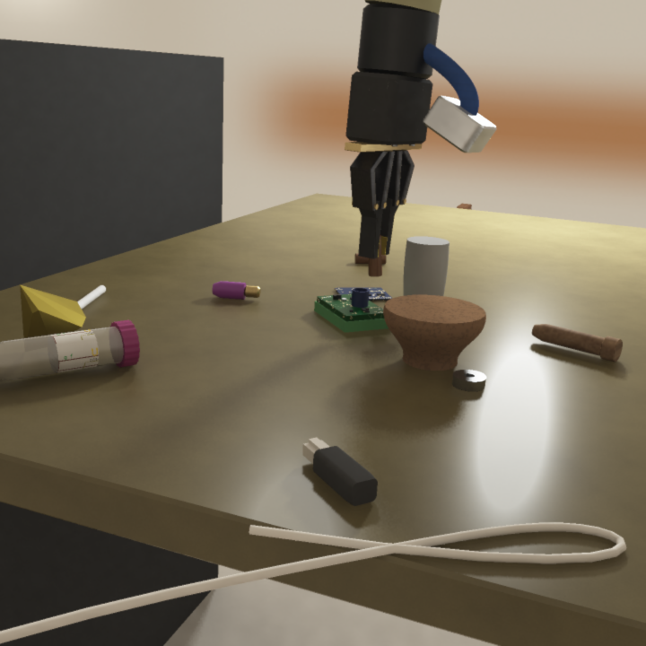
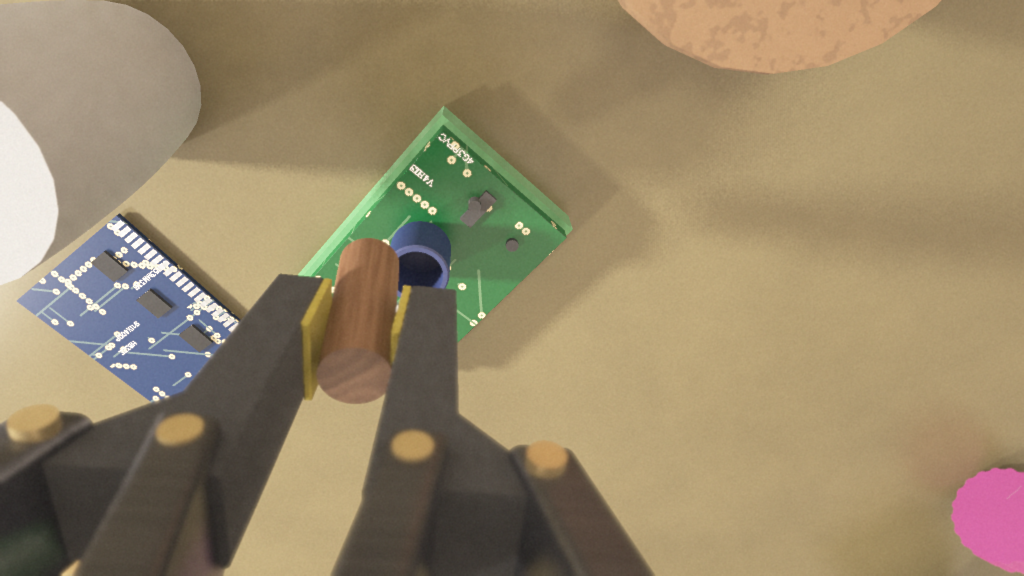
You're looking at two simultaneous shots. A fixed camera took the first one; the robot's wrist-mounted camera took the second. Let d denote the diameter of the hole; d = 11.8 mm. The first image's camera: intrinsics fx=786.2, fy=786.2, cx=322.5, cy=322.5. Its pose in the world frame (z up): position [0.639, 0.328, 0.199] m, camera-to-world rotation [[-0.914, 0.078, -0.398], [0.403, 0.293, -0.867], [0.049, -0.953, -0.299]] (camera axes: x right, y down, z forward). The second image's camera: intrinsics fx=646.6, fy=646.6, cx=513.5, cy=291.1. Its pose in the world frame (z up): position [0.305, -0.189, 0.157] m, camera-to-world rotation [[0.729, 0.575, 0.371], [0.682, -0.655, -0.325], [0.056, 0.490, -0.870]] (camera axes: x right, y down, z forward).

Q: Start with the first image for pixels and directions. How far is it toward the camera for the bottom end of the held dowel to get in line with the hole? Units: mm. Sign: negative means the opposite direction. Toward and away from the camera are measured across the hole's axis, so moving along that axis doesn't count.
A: +4.2
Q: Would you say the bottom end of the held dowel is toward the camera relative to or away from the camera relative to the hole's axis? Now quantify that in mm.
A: away, 4.2 mm
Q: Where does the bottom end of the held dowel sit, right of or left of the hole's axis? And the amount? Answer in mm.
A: right, 11.6 mm
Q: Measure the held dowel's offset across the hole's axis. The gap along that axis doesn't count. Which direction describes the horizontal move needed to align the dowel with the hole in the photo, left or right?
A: Left
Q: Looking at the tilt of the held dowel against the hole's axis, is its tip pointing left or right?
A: right
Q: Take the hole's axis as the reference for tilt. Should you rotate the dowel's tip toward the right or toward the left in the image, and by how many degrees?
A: Toward the left, 5°
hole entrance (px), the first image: (360, 289)
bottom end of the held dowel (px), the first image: (375, 275)
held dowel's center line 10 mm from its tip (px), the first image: (375, 263)
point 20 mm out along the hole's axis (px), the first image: (362, 266)
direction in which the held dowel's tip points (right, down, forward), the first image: [0.05, 0.95, 0.32]
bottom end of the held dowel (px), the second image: (369, 263)
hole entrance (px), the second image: (416, 275)
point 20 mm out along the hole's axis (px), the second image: (409, 322)
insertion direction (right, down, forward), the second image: [-0.06, -0.49, 0.87]
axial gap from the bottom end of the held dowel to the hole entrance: 12.6 mm
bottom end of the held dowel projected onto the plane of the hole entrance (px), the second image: (377, 237)
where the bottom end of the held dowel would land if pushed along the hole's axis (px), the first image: (374, 289)
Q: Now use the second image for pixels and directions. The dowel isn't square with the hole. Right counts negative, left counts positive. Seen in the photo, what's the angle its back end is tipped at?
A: -5°
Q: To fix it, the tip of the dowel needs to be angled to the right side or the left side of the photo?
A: It needs to be angled to the right side.
